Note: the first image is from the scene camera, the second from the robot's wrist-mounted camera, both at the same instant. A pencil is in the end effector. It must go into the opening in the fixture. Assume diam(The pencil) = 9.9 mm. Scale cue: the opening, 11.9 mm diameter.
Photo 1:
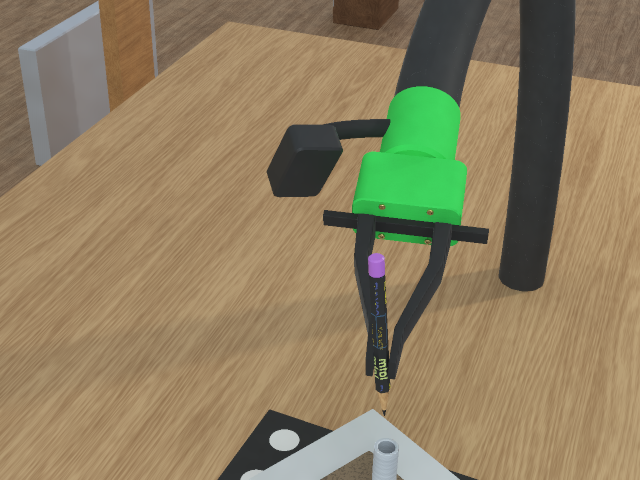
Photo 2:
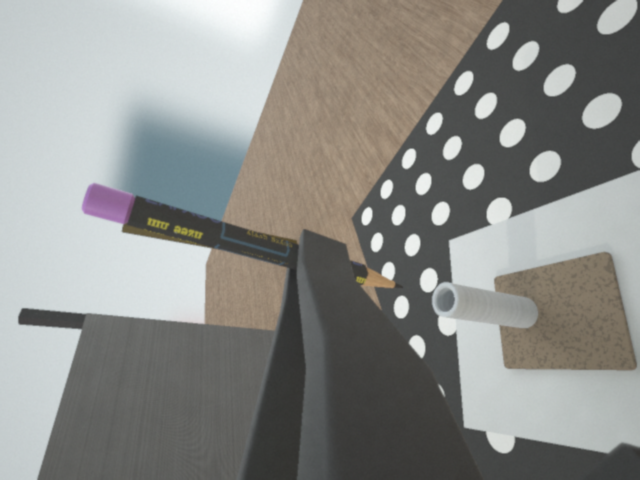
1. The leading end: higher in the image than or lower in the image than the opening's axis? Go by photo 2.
Higher

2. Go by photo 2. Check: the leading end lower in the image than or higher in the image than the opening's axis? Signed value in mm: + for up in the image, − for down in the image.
2

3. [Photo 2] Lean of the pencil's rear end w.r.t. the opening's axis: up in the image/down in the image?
Up

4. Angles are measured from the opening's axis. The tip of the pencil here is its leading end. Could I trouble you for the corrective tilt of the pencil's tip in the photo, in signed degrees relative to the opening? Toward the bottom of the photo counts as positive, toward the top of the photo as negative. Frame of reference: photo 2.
-5°

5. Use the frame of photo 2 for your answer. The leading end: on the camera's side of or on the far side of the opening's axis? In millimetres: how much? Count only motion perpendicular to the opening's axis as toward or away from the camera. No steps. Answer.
Camera's side, 2 mm

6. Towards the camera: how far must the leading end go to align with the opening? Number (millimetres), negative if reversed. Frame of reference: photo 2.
-2

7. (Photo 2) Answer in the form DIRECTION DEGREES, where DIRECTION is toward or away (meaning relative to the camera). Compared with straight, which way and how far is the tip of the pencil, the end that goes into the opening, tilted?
away 3

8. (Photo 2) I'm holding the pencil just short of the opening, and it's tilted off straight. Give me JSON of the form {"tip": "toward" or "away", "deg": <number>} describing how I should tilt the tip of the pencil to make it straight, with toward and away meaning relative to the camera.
{"tip": "toward", "deg": 3}
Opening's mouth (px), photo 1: [386, 446]
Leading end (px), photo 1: [384, 415]
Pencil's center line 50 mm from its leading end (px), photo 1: [381, 356]
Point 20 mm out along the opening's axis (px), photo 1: [388, 424]
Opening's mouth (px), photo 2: [444, 299]
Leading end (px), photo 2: [402, 287]
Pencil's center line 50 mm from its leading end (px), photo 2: [306, 260]
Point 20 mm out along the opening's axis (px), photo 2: [412, 294]
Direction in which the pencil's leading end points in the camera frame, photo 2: [0.85, 0.27, 0.45]
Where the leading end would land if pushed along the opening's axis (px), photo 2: [447, 295]
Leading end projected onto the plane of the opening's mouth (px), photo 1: [382, 445]
